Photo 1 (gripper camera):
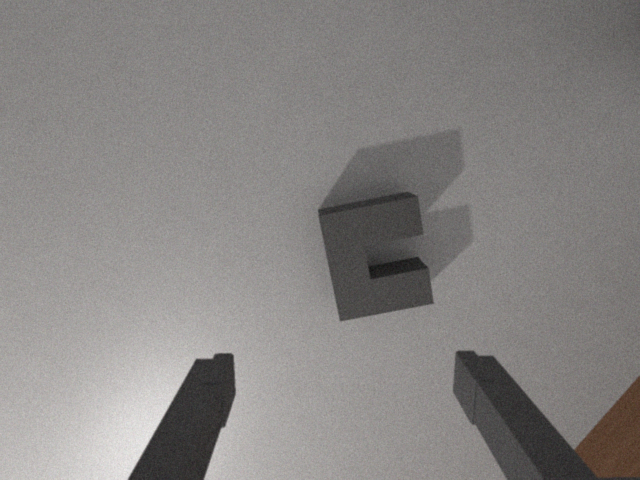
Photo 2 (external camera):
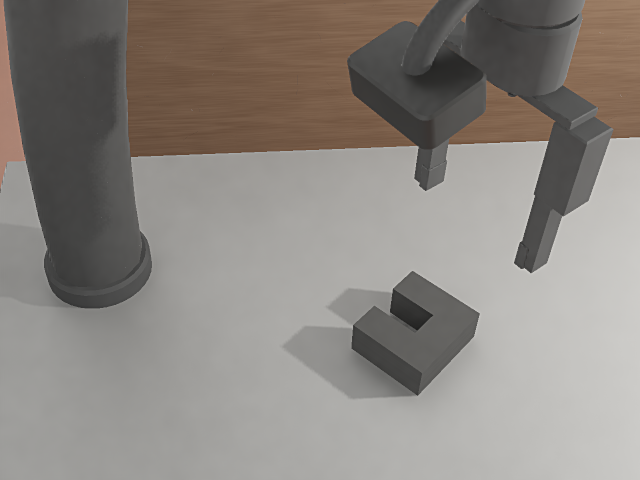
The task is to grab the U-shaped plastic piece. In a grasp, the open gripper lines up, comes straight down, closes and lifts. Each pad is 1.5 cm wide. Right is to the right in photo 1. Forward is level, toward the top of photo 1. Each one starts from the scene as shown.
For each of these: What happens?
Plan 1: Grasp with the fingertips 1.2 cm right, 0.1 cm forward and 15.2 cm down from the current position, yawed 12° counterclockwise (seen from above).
It's held firmly, and lifts cleanly.
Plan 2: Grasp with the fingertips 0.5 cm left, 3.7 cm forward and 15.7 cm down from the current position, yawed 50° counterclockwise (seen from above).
It slips out as the fingers close.
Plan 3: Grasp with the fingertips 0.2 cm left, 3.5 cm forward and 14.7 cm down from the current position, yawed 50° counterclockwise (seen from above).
It slips out as the fingers close.
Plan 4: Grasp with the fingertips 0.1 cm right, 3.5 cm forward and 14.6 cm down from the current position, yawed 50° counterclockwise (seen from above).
It slips out as the fingers close.
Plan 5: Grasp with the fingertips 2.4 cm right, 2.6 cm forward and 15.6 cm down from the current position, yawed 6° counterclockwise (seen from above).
It's held firmly, and lifts cleanly.
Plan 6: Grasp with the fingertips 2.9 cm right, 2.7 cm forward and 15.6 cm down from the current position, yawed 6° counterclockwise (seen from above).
It's held firmly, and lifts cleanly.
